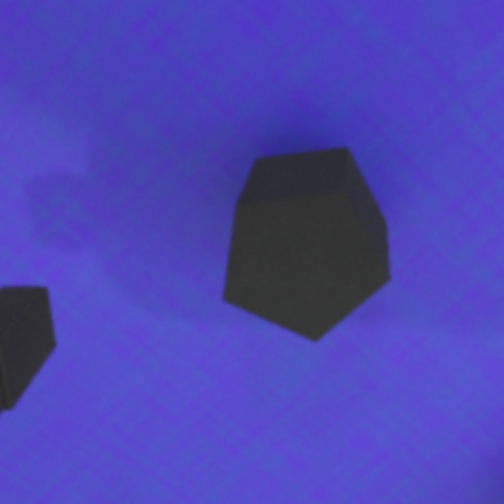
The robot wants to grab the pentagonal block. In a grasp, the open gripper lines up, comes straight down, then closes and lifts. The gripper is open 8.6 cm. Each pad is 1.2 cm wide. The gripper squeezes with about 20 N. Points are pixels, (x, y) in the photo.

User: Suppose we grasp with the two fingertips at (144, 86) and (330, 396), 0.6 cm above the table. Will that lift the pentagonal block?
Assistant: No
